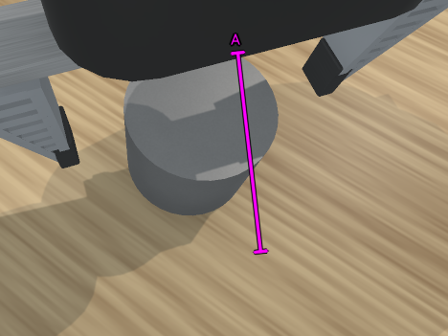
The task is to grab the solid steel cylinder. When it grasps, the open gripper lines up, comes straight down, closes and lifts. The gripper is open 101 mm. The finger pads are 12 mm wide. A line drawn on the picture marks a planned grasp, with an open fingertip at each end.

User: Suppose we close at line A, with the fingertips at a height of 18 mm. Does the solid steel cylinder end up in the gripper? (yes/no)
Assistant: no
